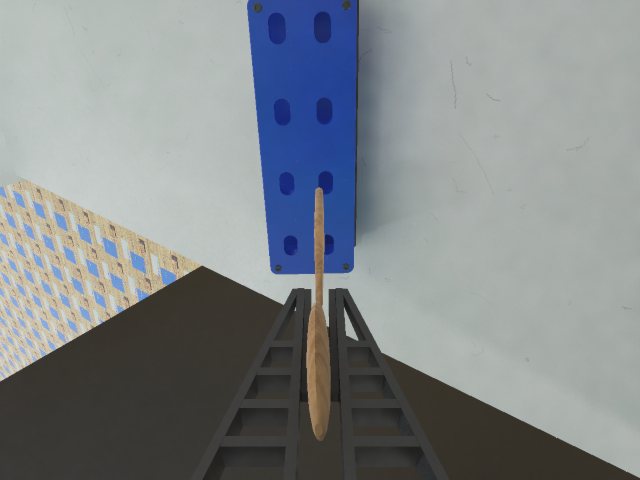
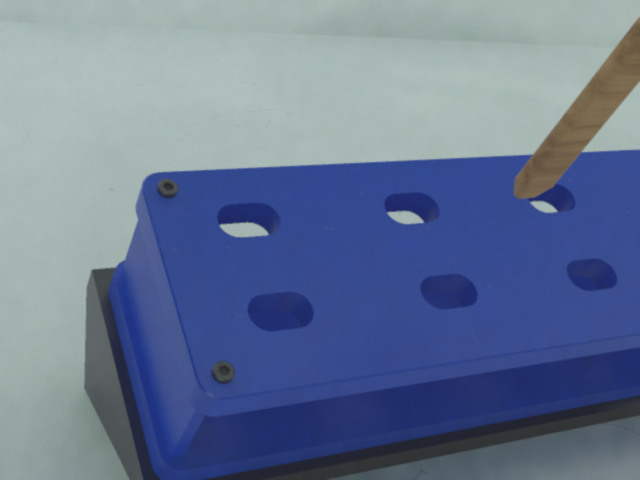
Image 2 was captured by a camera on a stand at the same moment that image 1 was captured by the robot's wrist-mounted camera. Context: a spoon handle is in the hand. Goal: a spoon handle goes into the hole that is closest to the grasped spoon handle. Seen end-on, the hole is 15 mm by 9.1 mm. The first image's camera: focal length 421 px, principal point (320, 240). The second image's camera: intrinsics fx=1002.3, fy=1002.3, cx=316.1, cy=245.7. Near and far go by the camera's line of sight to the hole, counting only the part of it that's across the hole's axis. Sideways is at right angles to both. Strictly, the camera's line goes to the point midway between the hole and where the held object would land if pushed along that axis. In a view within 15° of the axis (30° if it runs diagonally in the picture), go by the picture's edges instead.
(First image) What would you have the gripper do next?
Twist the spoon handle 3° clockwise, as seen from its rear end. Shift the spoon handle 3.8 mm right and 4.5 mm away from the camera. Then push it straight in.

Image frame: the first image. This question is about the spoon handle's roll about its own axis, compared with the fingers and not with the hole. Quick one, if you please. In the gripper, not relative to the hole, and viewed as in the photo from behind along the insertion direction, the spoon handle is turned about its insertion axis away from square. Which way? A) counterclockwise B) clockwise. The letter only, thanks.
A

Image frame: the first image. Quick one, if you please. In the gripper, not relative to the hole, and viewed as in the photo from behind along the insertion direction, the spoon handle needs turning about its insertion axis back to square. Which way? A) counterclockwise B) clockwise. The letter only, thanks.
B
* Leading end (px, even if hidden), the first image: (319, 193)
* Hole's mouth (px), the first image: (325, 182)
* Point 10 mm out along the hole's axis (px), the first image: (326, 188)
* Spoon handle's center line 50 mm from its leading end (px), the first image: (319, 233)
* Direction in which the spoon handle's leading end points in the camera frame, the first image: [0.00, -0.44, 0.90]
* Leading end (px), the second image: (525, 193)
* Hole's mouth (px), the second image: (449, 291)
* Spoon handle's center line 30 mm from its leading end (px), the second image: (602, 96)
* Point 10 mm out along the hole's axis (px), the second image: (468, 267)
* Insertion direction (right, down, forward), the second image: [-0.33, 0.57, 0.76]
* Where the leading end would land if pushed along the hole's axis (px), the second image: (459, 275)
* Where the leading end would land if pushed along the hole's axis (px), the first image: (319, 175)
